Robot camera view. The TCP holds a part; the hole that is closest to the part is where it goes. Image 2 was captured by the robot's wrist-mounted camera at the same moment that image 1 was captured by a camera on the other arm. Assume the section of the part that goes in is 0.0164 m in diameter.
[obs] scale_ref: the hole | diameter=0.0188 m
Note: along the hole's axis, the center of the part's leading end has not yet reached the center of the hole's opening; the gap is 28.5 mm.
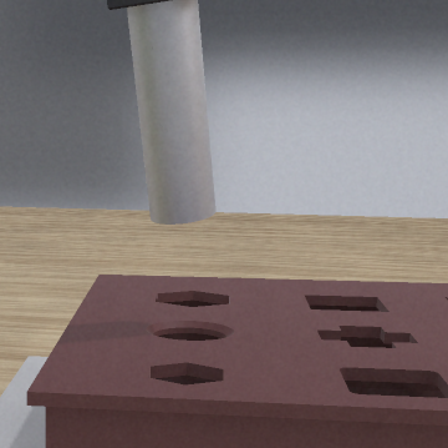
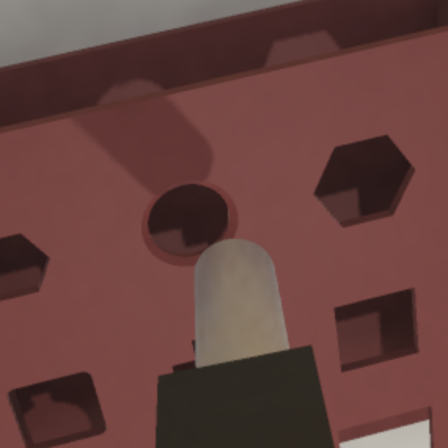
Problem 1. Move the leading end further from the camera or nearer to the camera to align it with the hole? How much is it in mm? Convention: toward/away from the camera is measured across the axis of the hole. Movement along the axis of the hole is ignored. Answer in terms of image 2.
2.2 mm further
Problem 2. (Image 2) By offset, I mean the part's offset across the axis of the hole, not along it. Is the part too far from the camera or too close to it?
Too close to the camera, by 2.2 mm.
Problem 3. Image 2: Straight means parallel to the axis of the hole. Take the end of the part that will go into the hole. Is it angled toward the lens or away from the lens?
Away from the lens
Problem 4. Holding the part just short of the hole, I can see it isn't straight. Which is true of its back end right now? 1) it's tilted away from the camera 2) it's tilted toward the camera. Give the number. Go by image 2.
2
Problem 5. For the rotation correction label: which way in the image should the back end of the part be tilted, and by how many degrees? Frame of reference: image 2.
Right, 7°
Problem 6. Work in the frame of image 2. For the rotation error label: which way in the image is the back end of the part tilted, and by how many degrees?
Left, 7°
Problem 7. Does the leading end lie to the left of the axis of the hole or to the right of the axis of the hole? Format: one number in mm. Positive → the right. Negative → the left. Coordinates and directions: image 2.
5.0
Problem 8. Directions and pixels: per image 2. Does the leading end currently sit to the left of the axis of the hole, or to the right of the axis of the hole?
right
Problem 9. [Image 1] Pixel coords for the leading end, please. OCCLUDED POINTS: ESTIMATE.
[183, 214]
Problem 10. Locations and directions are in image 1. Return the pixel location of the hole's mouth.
[189, 330]
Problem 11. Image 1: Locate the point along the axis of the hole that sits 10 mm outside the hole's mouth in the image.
[191, 291]
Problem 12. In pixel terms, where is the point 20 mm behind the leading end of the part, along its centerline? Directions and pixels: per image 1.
[175, 135]
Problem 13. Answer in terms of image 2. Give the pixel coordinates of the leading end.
[234, 275]
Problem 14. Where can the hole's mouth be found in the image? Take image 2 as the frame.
[190, 224]
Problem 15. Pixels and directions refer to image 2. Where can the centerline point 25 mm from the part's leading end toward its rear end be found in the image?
[241, 337]
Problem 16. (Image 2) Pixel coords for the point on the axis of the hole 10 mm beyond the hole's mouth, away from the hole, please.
[198, 246]
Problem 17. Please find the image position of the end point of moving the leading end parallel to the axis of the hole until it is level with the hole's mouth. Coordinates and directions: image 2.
[207, 208]
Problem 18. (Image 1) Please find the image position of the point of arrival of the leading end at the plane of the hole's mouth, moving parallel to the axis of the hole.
[179, 325]
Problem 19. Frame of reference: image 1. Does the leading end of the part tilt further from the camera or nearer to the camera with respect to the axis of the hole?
further
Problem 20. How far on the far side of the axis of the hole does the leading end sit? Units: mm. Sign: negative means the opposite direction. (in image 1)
4.6
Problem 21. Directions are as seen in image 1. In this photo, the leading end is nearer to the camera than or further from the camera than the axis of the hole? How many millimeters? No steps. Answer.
4.6 mm further
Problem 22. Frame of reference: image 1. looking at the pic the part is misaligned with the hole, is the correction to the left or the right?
to the right
